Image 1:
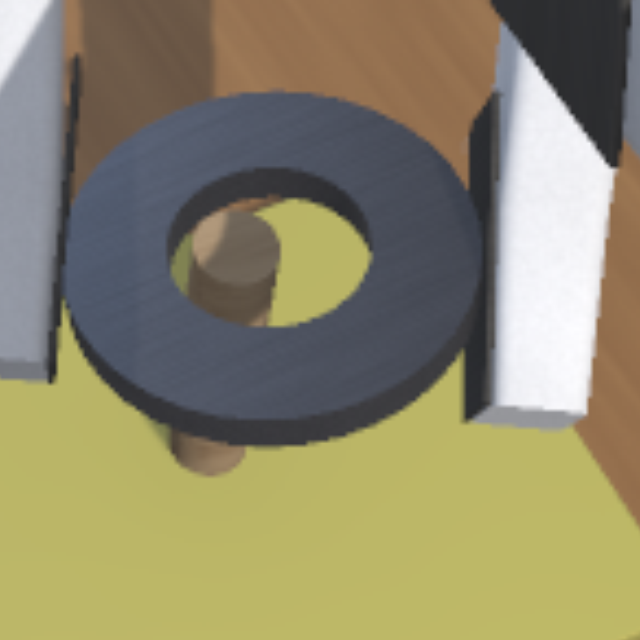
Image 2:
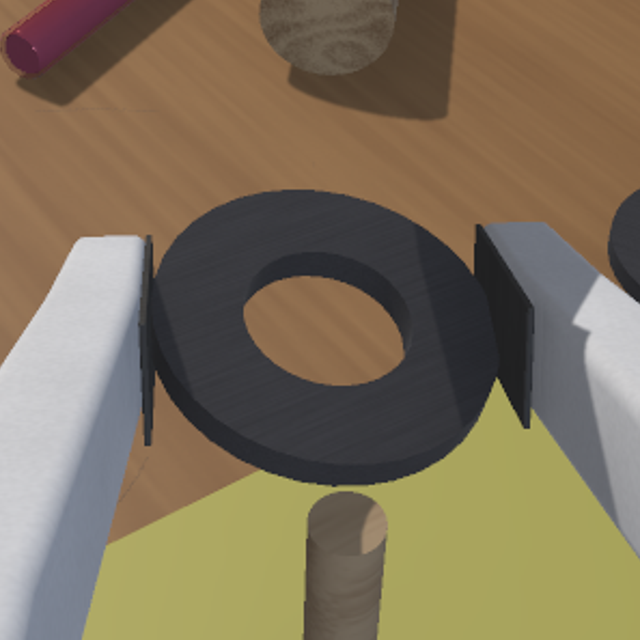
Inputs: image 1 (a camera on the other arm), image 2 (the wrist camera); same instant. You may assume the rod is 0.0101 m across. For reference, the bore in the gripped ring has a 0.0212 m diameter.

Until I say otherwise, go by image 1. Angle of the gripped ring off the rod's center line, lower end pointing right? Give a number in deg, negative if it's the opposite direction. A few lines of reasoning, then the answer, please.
Lower end at [271, 274]
10 mm back along its center line: [265, 210]
If it were straight, that would be at [280, 218]
The difference has a component of 16.9 px left
At about 9.94 px/mm, that's 16.9 / 9.94 = 1.7 mm
Its top leans asin(1.7 / 10) = 10° that way, so its lower end points right
Answer: 10
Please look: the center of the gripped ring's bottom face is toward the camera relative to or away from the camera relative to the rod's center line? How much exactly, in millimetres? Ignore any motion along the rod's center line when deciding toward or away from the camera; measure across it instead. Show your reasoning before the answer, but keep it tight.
Image 1: lower end at [271, 274], rod at [236, 246]
Image 2: lower end at [320, 340], rod at [347, 523]
Let g be the gap along the axis, d the offset away from image 1's camera, and s the offset to the right in image 1
s ≈ 4.1 mm
In image 1 it looks -2.2 mm out along the axis: 0.57 g + 0.82 d - 0.01 s = -2.2
In image 2 it looks 22.0 mm out along the axis: 0.61 g - 0.79 d - 0.03 s = 22.0
Solving: g = 17.3 mm, d = -14.7 mm
Answer: 14.7 mm toward
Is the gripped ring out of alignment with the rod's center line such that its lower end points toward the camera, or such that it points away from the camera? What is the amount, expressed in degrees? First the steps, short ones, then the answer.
Lower end at [271, 274]
10 mm back along its center line: [265, 210]
If it were straight, that would be at [280, 218]
The difference has a component of 6.4 px away from the camera
At about 8.14 px/mm, that's 6.4 / 8.14 = 0.8 mm
Its top leans asin(0.8 / 10) = 5° that way, so its lower end points toward the camera
Answer: 5° toward
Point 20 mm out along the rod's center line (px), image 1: [253, 140]
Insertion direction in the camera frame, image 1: [-0.02, 0.69, 0.73]
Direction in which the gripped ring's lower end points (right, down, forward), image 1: [0.13, 0.76, 0.64]
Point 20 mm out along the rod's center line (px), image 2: [354, 416]
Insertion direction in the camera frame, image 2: [-0.02, 0.75, 0.66]
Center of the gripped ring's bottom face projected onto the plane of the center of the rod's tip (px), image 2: [317, 432]
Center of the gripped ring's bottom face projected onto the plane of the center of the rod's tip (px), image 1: [255, 364]
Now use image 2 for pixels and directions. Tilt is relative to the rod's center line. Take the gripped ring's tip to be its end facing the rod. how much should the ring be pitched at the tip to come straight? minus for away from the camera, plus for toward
+4°
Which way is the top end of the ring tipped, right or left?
It's tipped right.
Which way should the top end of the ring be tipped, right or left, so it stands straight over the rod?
It should be tipped left.
